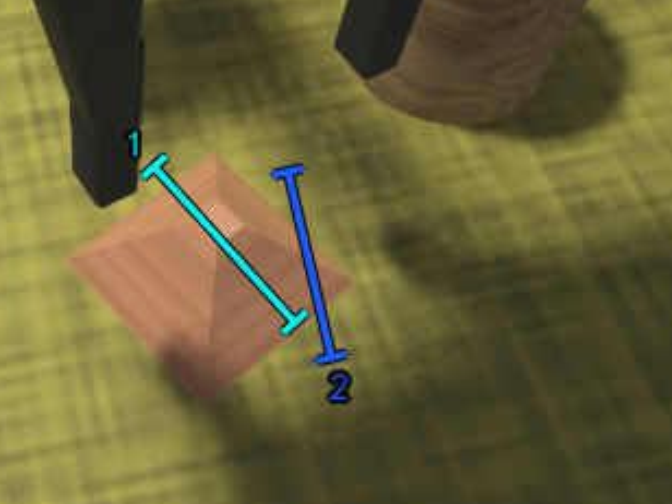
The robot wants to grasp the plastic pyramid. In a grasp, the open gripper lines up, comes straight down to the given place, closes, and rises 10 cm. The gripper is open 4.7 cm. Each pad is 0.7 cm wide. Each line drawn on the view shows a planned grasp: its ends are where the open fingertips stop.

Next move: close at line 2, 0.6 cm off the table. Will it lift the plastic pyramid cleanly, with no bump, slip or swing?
No
